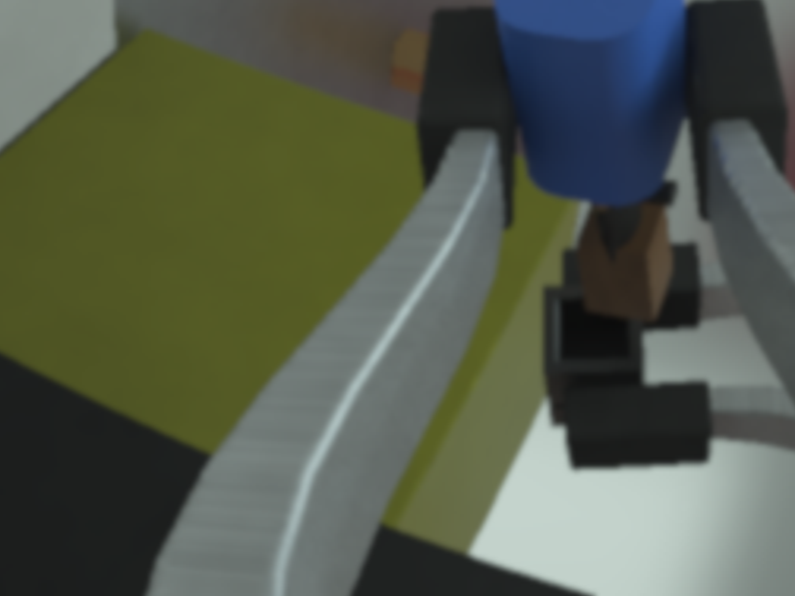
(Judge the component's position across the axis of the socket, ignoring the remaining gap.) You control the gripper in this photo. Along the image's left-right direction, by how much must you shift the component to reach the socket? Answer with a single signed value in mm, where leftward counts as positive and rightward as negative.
+5.0 mm

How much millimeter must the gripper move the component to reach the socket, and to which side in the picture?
5.0 mm to the left

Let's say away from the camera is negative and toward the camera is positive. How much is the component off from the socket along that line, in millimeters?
+0.9 mm

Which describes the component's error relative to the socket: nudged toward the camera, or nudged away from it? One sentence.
It's nudged toward the camera.

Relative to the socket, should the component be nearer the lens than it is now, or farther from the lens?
Farther

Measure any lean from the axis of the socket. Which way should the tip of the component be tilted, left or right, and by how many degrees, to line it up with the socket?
Left, 4 degrees

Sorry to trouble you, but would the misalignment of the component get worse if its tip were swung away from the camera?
No

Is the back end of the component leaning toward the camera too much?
No

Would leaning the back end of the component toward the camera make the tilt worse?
No

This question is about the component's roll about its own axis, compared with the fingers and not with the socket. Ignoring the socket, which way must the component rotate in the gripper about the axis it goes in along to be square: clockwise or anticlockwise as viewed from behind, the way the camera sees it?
anticlockwise

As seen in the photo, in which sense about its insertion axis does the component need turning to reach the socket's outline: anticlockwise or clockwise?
anticlockwise

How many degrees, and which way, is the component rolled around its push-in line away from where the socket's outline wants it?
18° clockwise.

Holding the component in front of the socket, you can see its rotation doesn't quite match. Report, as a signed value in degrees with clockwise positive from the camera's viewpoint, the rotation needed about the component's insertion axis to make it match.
-18 degrees
